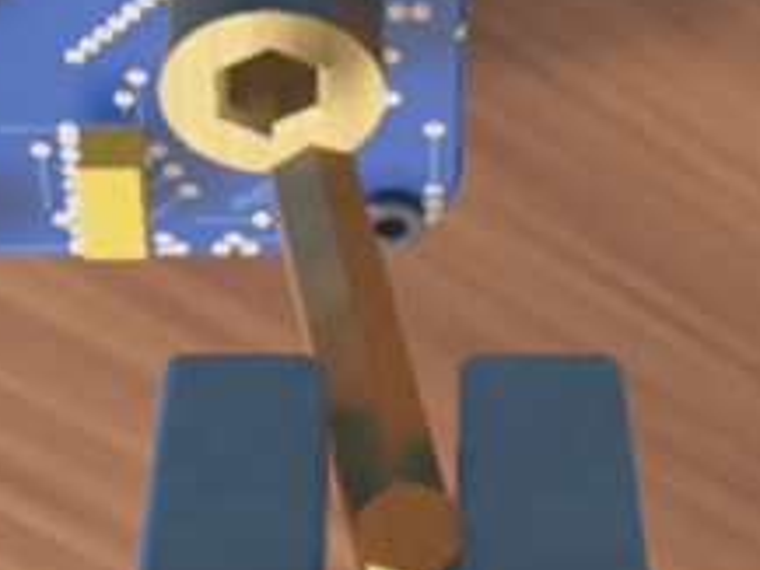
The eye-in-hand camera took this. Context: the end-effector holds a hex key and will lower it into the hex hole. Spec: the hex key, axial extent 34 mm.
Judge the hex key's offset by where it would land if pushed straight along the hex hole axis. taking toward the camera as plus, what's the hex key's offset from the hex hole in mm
-2.5 mm

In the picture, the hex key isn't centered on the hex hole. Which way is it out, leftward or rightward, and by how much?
Rightward, 3.0 mm

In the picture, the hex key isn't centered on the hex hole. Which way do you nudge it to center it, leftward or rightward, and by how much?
Leftward, 3.0 mm

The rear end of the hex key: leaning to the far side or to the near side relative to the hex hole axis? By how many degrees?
1 degree to the far side

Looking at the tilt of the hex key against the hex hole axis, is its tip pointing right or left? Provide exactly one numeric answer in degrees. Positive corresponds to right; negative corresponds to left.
-13

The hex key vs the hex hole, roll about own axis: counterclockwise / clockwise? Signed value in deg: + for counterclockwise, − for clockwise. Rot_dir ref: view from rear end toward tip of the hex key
0
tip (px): [310, 172]
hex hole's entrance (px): [271, 94]
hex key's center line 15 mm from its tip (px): [355, 348]
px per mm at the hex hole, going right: 14.2
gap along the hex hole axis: 4.8 mm
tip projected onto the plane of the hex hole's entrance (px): [312, 120]
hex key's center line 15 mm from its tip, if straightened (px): [304, 349]
